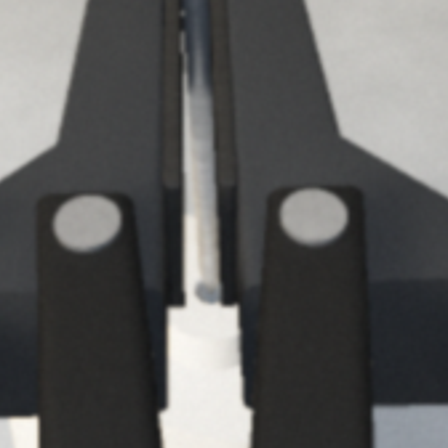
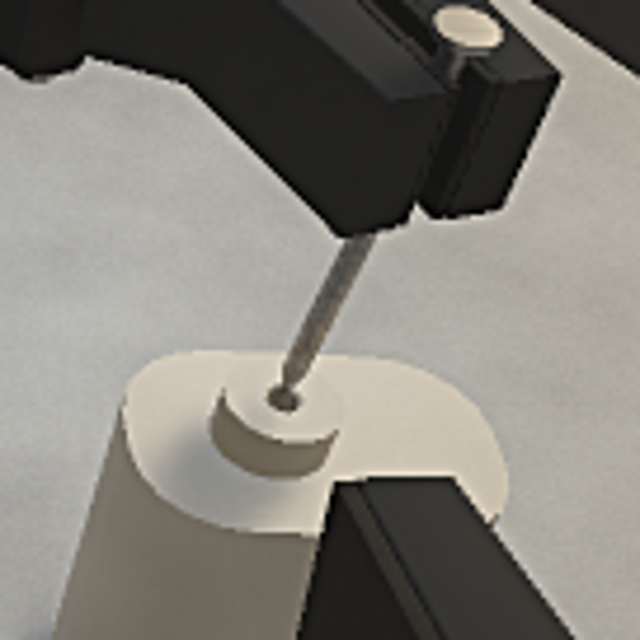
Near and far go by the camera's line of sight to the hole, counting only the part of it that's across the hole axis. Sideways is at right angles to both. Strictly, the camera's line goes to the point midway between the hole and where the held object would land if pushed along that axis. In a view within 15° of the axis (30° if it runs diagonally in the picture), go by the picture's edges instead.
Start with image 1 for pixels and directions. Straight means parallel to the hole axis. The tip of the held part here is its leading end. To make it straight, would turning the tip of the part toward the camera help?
No
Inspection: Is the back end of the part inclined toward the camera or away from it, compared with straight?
The back end is inclined 4.1° away from the camera.
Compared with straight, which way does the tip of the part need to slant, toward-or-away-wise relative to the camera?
Away from the camera
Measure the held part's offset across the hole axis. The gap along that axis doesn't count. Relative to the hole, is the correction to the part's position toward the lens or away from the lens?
Away from the lens
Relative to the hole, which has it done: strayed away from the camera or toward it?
toward
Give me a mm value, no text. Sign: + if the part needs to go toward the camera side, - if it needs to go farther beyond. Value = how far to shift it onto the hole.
-0.6
